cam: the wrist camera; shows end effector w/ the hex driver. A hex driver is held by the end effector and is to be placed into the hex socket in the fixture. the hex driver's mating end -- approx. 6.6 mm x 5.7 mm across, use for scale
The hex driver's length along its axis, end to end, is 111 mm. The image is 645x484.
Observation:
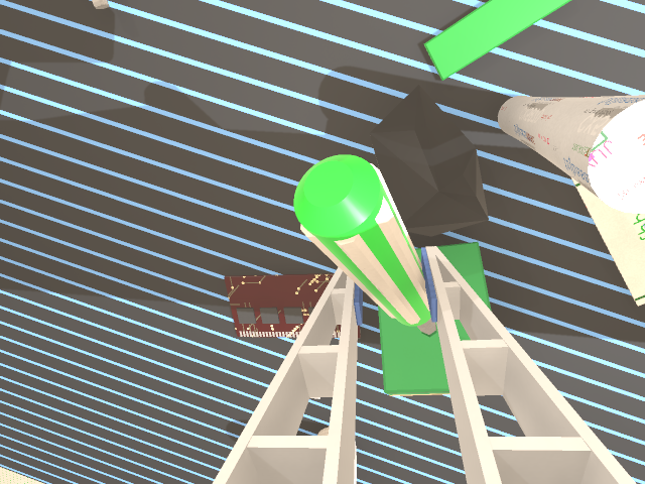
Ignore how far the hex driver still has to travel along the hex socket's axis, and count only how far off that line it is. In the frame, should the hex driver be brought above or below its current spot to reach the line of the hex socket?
Above

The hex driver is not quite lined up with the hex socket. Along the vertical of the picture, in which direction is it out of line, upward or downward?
Downward

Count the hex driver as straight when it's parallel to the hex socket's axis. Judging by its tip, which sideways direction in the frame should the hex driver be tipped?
Left
